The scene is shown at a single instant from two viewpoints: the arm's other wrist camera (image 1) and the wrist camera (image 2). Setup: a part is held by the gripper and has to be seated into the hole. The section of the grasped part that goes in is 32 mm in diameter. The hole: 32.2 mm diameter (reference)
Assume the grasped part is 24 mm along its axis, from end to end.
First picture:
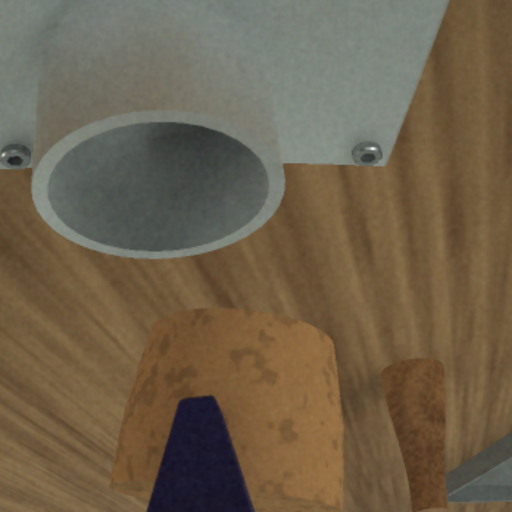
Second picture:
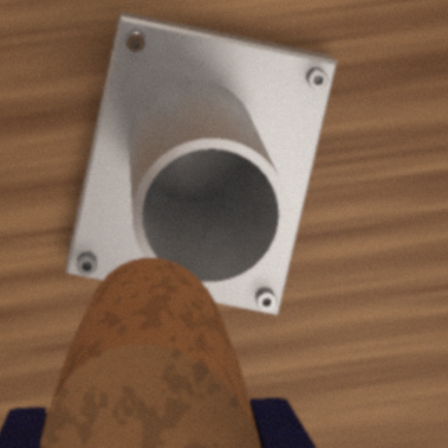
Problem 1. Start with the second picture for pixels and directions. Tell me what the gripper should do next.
Swing the part's back end 5° right and 11° farther from the camera, pivoting on its leading end. Shift the part 16 mm right and 7 mm closer to the camera. Then slide it straight in.
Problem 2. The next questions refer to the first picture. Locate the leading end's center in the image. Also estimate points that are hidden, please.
(242,340)
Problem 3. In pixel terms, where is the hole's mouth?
(158,193)
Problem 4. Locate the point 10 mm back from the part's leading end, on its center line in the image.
(235,404)
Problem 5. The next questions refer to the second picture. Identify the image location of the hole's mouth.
(210,215)
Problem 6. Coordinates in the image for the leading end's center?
(154,334)
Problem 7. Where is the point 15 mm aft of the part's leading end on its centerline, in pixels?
(152,410)
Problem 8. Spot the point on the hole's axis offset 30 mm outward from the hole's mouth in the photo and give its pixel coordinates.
(245,353)
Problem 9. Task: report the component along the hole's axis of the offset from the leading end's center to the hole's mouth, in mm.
18
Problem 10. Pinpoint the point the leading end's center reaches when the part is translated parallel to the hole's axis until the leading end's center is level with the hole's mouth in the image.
(147,254)
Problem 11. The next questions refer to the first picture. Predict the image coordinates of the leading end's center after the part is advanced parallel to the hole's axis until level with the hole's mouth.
(233,238)
